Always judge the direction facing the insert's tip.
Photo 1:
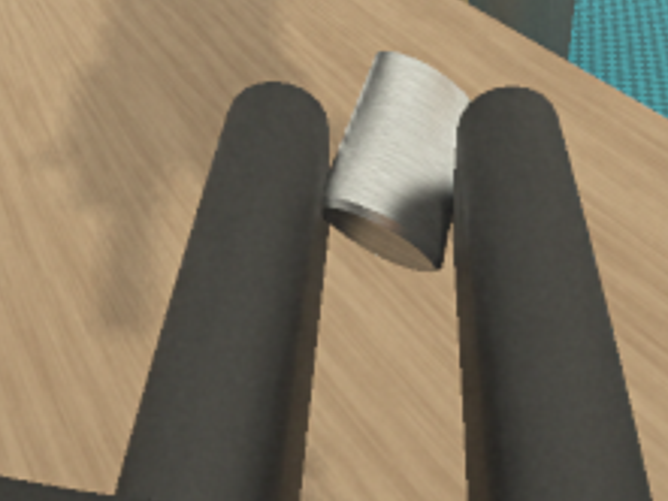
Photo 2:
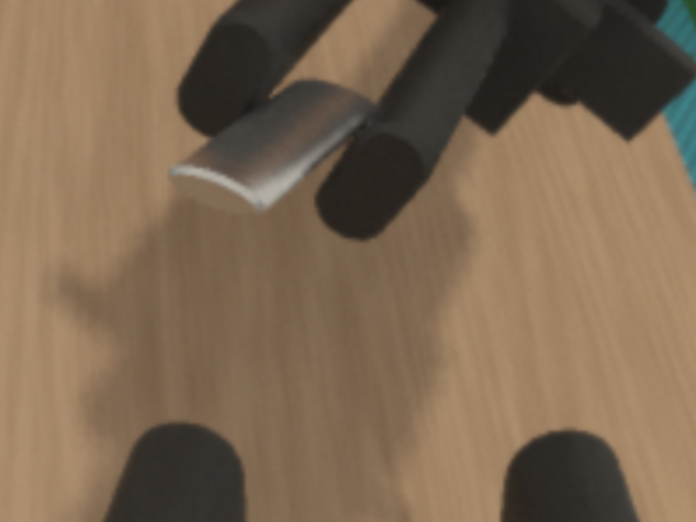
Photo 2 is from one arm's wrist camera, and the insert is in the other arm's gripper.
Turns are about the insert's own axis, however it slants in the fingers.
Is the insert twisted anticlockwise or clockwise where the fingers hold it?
Anticlockwise
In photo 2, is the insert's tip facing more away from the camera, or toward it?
Toward
